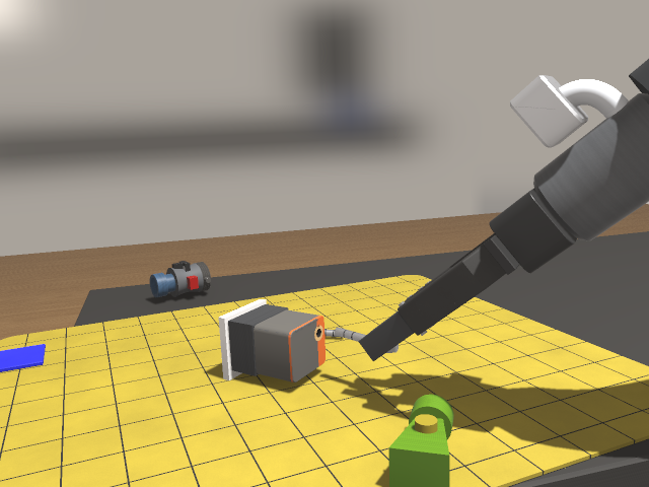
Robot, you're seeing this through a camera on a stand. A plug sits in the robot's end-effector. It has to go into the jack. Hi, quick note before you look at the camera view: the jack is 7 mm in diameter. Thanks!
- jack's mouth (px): x=318, y=333
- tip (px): x=336, y=331
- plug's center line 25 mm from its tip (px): x=362, y=338
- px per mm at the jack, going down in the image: 1.3
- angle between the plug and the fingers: 43 deg
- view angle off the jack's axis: 59 deg
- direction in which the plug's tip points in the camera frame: [-0.77, -0.13, 0.62]
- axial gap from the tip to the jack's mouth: 16 mm
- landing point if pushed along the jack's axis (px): x=318, y=327
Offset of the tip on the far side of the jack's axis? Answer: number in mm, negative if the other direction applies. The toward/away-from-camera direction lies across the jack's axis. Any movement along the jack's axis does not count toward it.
-2
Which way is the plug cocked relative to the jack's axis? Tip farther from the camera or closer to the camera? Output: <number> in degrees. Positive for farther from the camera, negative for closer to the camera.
+6
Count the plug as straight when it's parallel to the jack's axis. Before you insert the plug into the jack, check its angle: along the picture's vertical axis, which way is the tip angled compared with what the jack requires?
Up
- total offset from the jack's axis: 4 mm
